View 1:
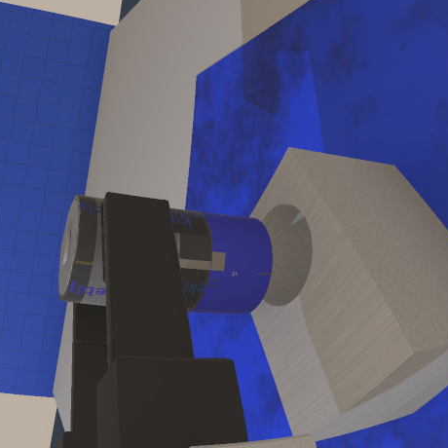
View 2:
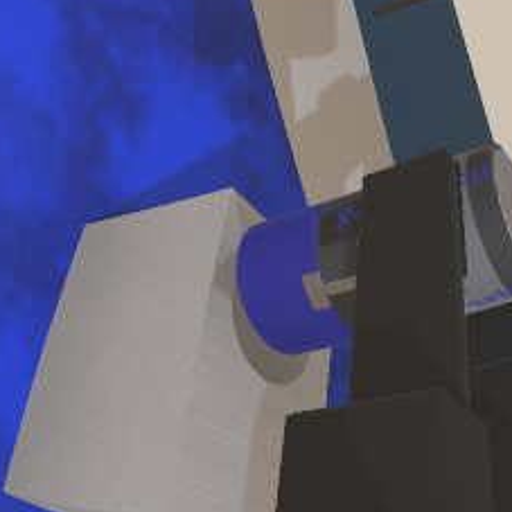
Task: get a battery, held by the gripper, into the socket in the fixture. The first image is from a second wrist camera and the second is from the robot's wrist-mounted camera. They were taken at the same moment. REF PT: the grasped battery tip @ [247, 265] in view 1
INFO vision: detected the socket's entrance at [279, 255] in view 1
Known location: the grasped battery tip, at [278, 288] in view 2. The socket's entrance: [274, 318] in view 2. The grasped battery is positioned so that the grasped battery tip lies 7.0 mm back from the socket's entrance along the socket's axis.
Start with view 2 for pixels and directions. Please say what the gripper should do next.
Tilt the battery's tail end 3 degrees down in the image, pivoting on its tip. Move the battery 7 mm down in the image and 6 mm farther from the camera. Then push it straight in.
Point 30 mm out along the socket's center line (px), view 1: [199, 250]
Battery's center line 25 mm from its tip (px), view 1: [179, 260]
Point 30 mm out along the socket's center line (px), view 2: [381, 300]
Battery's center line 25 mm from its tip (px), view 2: [369, 263]
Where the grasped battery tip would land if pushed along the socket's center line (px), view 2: [255, 292]
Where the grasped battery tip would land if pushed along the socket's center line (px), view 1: [264, 266]
